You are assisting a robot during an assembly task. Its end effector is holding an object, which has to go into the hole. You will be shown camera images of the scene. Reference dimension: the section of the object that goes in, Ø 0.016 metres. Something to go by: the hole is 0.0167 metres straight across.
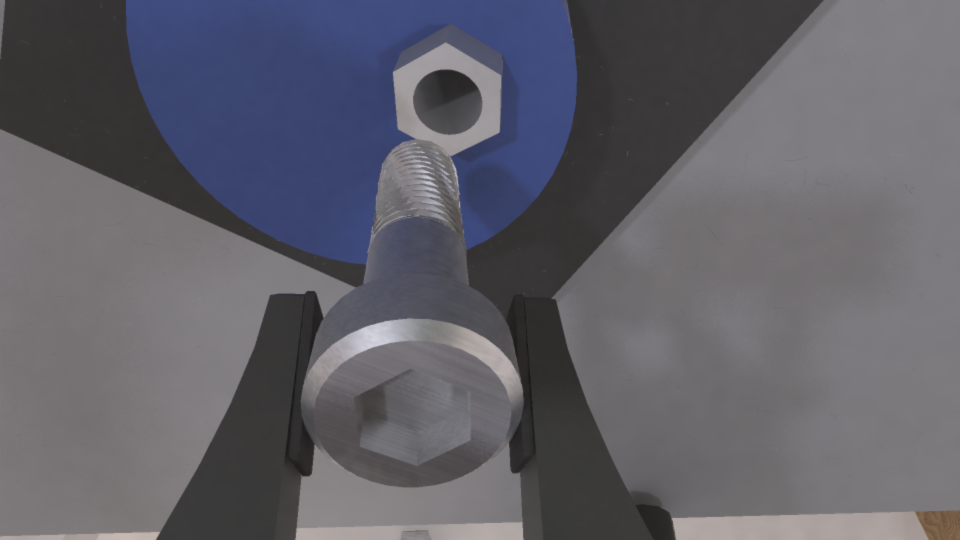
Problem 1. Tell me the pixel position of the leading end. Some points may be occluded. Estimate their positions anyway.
[419, 174]

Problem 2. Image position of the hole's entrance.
[447, 103]

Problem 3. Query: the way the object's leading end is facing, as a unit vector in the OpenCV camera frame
[-0.08, -0.50, 0.86]

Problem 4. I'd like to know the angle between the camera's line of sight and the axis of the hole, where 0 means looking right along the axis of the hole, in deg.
26 deg

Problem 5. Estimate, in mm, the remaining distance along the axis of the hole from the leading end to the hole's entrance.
27 mm

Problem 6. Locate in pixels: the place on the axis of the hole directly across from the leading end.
[435, 160]

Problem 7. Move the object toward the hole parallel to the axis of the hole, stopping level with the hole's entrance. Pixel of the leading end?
[433, 116]

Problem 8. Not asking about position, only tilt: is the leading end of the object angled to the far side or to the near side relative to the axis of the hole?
far side

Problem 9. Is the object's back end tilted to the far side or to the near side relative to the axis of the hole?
near side

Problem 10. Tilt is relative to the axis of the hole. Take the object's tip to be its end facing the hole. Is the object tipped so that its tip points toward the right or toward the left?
Its tip points toward the left.

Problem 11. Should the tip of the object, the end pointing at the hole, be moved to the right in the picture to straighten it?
Yes

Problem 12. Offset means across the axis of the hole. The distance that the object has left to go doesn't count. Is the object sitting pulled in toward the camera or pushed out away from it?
Pushed out away from the camera, 4 mm.

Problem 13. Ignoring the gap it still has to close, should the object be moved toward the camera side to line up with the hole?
Yes
